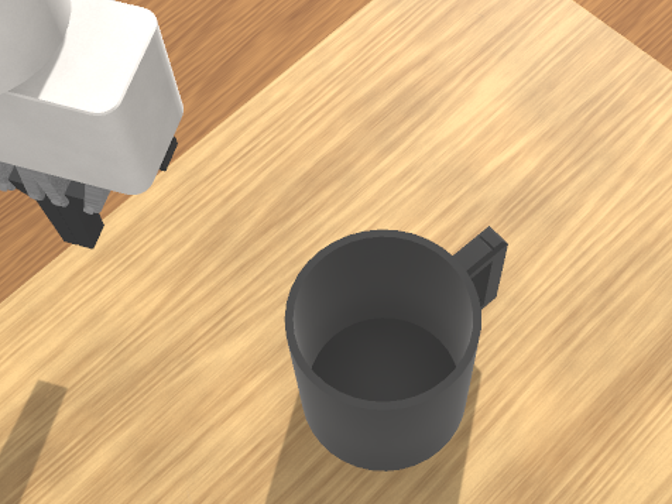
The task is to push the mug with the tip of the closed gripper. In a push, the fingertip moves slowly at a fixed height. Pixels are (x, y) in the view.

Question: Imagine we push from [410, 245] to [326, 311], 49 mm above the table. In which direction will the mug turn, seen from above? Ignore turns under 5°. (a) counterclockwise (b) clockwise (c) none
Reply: a
